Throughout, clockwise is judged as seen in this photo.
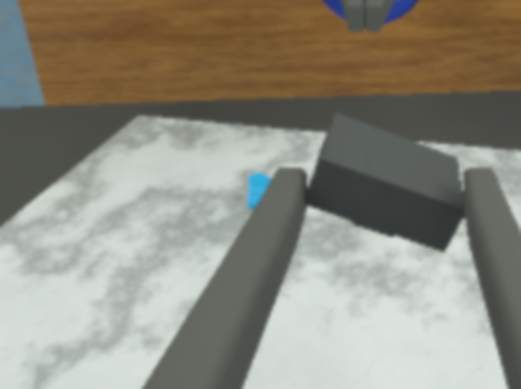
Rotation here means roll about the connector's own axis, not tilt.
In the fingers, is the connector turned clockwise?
Yes
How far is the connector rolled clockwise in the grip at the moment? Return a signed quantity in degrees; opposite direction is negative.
22.5
